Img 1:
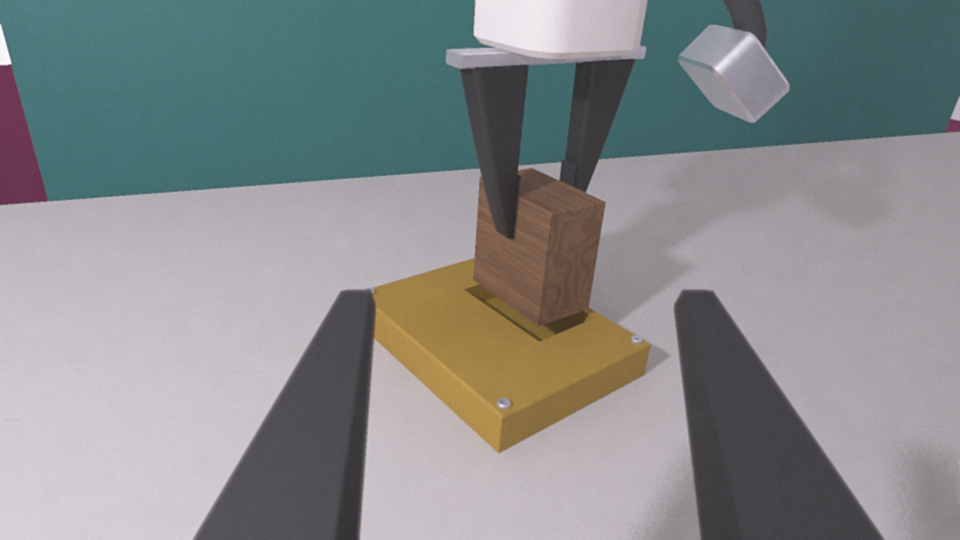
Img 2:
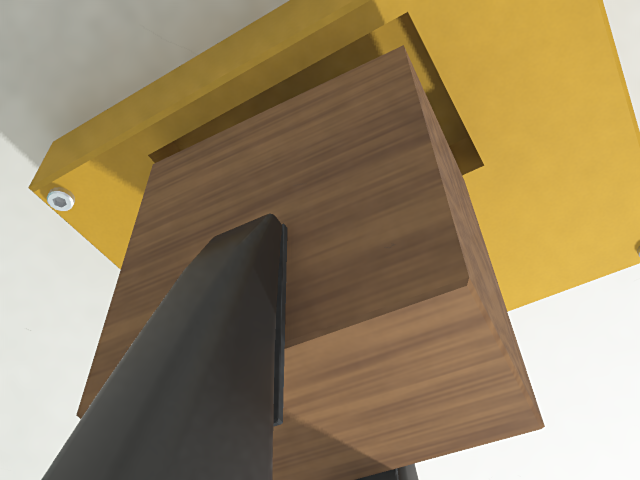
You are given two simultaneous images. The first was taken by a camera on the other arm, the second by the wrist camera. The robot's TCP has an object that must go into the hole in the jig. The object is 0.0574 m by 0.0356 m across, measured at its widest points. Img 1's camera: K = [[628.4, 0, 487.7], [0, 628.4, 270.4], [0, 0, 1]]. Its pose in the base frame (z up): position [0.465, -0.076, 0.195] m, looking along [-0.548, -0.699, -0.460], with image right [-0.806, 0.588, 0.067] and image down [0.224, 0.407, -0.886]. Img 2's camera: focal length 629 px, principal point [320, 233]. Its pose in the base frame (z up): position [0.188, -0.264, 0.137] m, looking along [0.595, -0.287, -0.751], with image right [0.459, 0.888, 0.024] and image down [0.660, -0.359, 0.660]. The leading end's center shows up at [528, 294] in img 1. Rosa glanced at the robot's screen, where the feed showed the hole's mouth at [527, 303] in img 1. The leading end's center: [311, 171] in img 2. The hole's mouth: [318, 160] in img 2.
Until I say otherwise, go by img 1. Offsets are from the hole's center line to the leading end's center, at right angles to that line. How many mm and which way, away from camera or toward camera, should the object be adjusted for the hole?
1.7 mm toward the camera.
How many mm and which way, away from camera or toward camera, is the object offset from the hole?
1.7 mm away from the camera.
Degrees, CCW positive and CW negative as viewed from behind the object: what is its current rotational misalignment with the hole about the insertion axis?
-3°
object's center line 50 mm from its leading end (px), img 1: [538, 210]
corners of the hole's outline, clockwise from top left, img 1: [463, 289], [518, 271], [595, 318], [539, 341]
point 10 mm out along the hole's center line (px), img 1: [529, 287]
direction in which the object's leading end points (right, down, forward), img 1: [-0.07, 0.89, 0.46]
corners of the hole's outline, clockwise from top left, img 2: [147, 155], [407, 11], [484, 165], [253, 269]
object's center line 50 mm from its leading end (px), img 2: [315, 357]
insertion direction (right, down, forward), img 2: [-0.02, -0.66, 0.75]
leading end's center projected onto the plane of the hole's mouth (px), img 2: [311, 158]
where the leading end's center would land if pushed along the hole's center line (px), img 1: [528, 301]
